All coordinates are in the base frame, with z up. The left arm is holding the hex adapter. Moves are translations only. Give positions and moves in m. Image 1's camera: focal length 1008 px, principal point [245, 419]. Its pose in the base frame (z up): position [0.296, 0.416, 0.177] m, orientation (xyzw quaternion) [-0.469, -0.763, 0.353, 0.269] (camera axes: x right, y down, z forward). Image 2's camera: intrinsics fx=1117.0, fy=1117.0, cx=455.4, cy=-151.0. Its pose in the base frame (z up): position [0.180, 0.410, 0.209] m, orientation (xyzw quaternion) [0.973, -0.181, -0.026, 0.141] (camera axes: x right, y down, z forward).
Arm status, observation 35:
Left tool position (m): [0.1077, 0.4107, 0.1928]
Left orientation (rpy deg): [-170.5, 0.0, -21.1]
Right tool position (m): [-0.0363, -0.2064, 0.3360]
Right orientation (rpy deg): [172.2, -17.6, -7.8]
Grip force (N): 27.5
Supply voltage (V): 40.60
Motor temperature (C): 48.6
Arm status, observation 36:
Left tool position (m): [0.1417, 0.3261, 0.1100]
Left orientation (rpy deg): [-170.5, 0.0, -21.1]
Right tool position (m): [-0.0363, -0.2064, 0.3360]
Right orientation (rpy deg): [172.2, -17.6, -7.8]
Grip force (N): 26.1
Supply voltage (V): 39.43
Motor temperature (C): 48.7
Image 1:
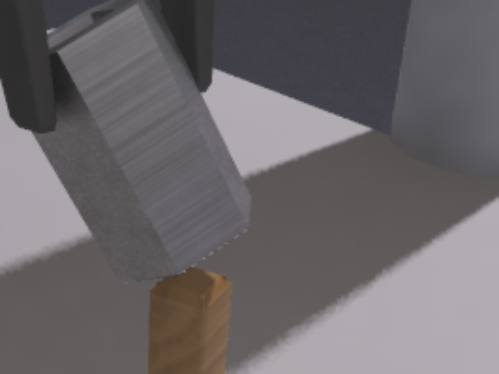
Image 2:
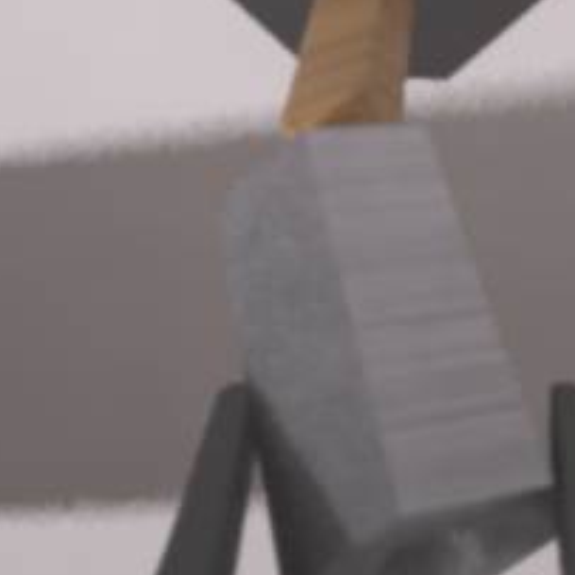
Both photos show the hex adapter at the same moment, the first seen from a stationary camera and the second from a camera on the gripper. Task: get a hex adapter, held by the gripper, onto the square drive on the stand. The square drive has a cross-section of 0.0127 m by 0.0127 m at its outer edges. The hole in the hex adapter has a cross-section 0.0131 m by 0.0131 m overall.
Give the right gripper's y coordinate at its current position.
-0.2064 m
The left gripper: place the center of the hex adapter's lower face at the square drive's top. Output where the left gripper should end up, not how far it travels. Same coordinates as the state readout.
[0.1418, 0.3276, 0.1019]
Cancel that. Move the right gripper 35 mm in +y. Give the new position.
[-0.0363, -0.1714, 0.3360]
